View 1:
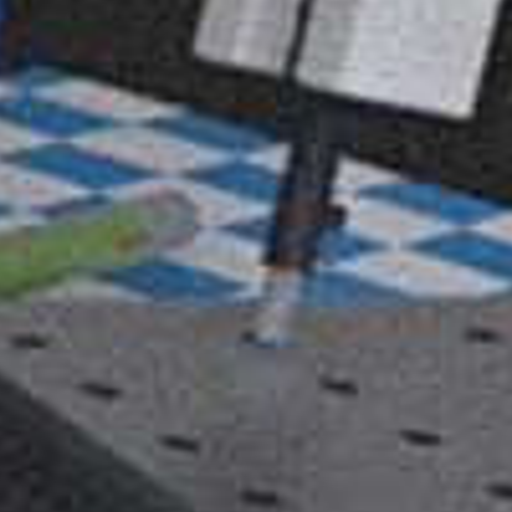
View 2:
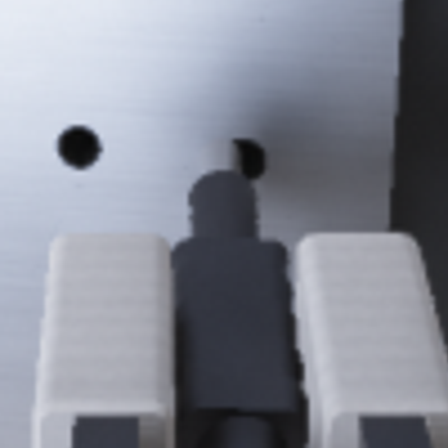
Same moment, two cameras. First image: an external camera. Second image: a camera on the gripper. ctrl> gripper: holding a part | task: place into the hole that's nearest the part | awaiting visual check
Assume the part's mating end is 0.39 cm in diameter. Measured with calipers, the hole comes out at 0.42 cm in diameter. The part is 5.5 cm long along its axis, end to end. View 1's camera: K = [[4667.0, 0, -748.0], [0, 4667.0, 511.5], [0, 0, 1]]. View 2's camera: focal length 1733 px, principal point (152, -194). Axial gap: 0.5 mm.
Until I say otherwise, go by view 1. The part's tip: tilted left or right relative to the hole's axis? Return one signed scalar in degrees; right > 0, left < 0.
-3.0
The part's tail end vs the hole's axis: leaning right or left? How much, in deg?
right, 3.0°
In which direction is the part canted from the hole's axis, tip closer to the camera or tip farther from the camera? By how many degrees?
closer, 11.7°
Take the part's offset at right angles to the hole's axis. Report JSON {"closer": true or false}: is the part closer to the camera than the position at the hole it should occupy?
{"closer": true}
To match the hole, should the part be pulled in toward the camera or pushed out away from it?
Pushed out
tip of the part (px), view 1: (268, 340)
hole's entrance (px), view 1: (259, 338)
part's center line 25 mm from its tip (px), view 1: (322, 125)
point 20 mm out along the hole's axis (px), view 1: (292, 170)
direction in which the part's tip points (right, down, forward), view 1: [-0.21, 0.96, 0.16]
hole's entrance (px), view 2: (243, 160)
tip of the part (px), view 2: (219, 155)
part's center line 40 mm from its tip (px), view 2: (239, 420)
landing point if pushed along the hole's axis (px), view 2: (219, 154)
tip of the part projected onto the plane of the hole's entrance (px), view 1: (267, 345)
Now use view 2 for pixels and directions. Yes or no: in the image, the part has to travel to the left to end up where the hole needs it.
No
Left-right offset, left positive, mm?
2 mm
